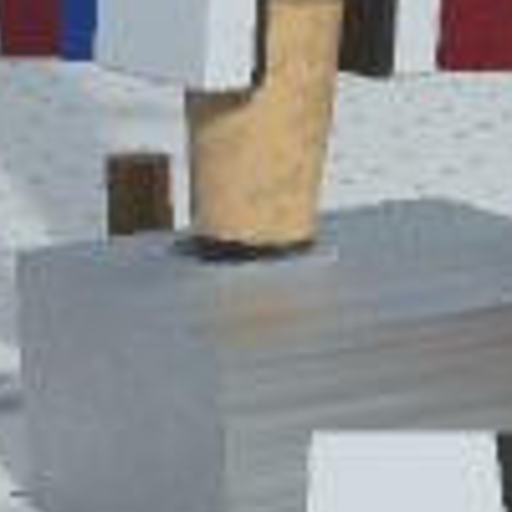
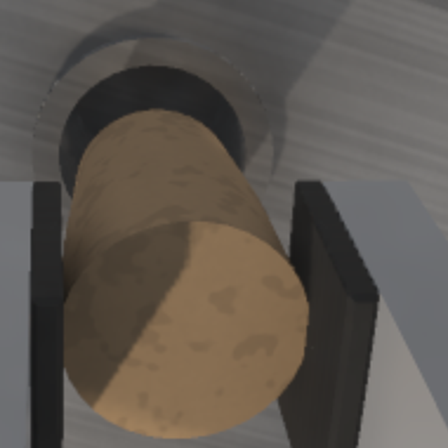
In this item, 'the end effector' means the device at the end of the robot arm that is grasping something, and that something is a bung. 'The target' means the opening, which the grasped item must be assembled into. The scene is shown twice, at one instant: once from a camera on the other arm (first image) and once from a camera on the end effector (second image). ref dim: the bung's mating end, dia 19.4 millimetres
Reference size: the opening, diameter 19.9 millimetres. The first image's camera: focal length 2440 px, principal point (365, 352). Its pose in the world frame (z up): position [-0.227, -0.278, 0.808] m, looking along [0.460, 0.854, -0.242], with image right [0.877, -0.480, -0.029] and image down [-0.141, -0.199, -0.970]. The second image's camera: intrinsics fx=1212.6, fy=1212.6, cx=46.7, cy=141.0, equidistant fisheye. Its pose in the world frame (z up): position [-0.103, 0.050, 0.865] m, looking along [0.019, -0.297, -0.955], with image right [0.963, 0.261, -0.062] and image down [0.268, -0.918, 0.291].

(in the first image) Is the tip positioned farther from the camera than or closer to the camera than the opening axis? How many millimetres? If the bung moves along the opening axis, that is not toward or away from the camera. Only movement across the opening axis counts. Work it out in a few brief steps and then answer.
The first image: tip at (251, 229), opening at (241, 245)
The second image: tip at (154, 182), opening at (152, 156)
Let g be the gap along the axis, d the offset away from the first image's camera, and s the offset to the right in the first image
s ≈ 1.5 mm
In the first image it looks 2.1 mm out along the axis: 0.98 g + 0.2 d = 2.1
In the second image it looks 2.7 mm out along the axis: 0.3 g - 0.66 d + 0.69 s = 2.7
Solving: g = 2.4 mm, d = -1.4 mm
So: 1.4 mm closer
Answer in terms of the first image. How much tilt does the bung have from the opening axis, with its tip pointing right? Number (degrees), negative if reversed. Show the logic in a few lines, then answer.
Tip at (251, 229)
10 mm back along its center line: (255, 155)
If it were straight, that would be at (248, 155)
The difference has a component of 7.3 px right
At about 7.55 px/mm, that's 7.3 / 7.55 = 1.0 mm
Its back end leans asin(1.0 / 10) = 6° that way, so its tip points left
So: -6
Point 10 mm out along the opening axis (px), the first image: (238, 172)
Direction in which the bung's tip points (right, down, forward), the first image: [-0.07, 0.96, 0.25]
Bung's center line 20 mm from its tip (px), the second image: (172, 271)
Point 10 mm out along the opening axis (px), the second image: (154, 187)
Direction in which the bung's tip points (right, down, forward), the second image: [0.00, -0.36, 0.93]
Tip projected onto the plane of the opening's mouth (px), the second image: (153, 175)
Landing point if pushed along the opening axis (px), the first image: (252, 247)
